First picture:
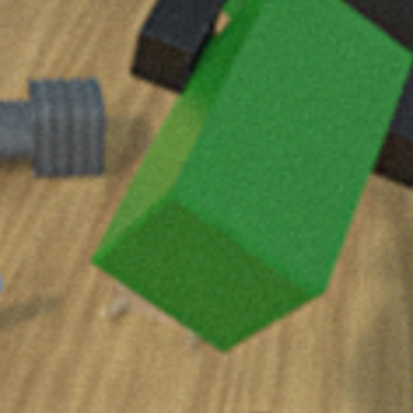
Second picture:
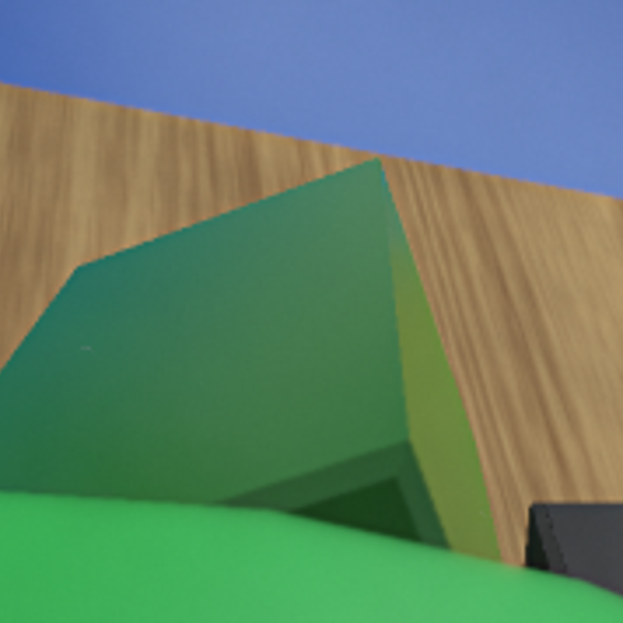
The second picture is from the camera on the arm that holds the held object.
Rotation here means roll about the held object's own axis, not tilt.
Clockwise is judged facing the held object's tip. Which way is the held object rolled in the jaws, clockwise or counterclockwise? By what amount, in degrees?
20° clockwise
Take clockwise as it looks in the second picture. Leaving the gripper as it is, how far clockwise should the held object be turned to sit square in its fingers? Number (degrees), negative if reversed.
+20
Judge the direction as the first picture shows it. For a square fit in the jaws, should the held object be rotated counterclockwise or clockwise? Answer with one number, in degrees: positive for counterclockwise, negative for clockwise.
+20
